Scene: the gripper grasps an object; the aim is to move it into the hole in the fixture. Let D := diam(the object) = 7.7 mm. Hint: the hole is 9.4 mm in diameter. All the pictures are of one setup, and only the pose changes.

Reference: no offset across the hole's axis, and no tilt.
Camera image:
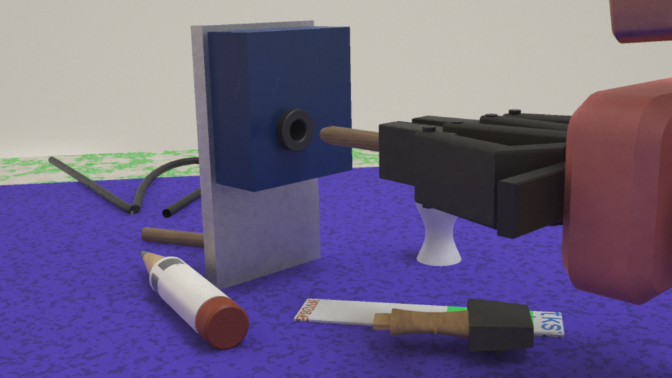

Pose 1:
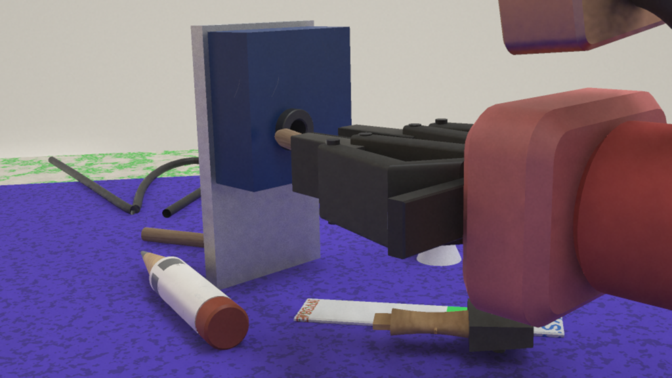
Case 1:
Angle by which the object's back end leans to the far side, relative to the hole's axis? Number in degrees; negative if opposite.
-14
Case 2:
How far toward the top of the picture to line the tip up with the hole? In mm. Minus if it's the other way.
3
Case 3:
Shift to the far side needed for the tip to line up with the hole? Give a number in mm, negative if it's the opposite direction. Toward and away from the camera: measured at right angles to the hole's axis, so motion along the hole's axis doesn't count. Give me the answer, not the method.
14
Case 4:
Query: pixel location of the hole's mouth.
[298, 130]

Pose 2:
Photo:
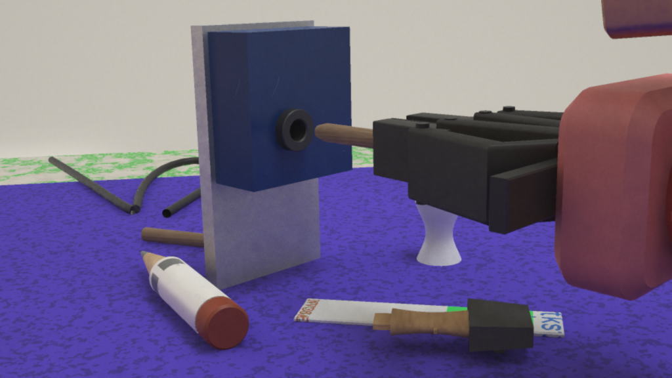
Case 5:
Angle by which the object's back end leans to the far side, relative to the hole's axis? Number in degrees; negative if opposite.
0
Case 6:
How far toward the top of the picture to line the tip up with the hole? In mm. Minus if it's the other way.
-1
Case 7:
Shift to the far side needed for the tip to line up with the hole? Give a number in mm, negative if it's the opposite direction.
2
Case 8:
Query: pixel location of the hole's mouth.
[298, 130]

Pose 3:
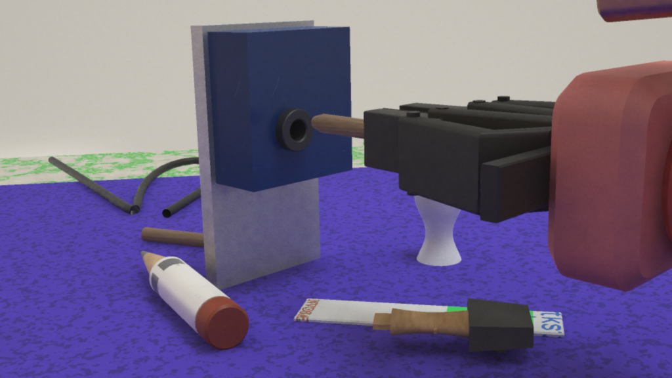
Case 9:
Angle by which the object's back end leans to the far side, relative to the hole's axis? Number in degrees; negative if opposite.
-3
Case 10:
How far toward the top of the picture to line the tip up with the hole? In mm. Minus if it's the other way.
-5
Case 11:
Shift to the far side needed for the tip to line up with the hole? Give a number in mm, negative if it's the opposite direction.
5
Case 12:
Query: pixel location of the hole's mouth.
[298, 130]

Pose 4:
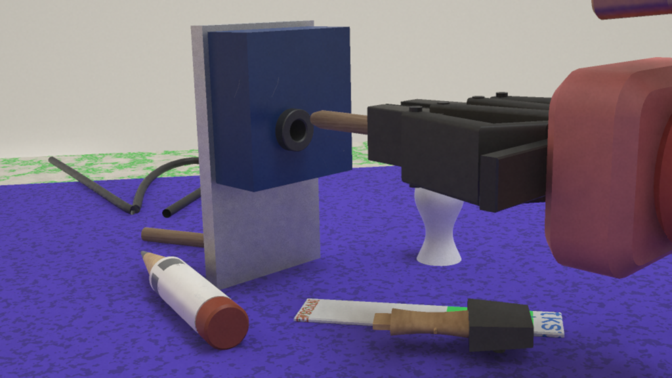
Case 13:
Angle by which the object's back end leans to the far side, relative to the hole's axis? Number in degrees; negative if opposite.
0
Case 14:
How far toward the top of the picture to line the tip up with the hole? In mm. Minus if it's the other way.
-6
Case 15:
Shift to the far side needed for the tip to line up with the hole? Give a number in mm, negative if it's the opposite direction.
1
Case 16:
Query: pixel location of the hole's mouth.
[298, 130]

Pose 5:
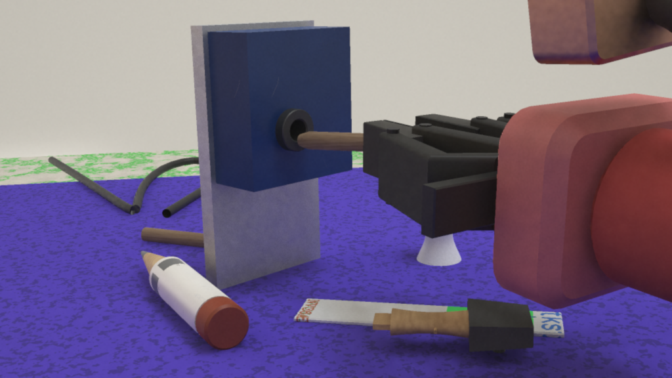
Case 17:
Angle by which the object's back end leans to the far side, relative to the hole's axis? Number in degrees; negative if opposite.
12
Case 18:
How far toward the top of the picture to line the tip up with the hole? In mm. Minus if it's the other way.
4
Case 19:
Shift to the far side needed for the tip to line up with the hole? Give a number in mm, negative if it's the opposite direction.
-1
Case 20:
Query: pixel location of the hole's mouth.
[298, 130]

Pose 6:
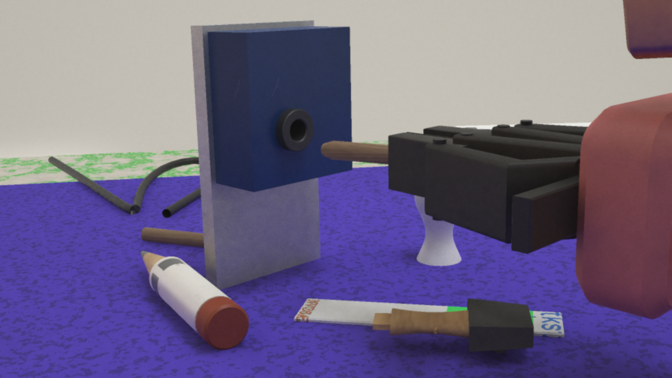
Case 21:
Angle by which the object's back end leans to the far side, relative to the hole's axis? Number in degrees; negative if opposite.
5
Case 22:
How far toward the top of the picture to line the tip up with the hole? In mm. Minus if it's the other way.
6
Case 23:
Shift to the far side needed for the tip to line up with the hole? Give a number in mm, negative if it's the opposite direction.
2
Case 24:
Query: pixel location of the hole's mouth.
[298, 130]

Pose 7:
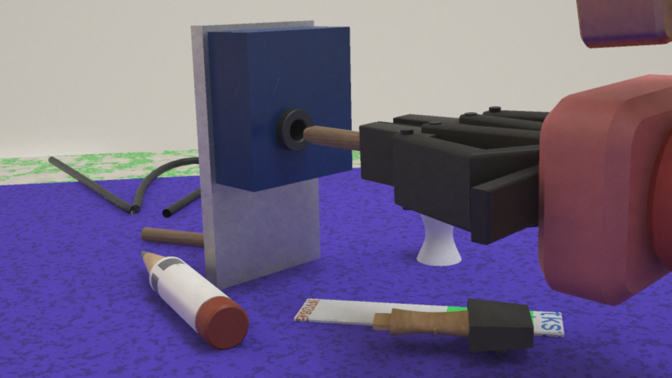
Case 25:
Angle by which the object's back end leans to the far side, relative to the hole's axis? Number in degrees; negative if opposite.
0
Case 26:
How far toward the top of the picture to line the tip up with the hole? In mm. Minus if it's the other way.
1
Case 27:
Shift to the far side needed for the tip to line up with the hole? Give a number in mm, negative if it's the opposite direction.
4
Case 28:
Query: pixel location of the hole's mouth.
[298, 130]
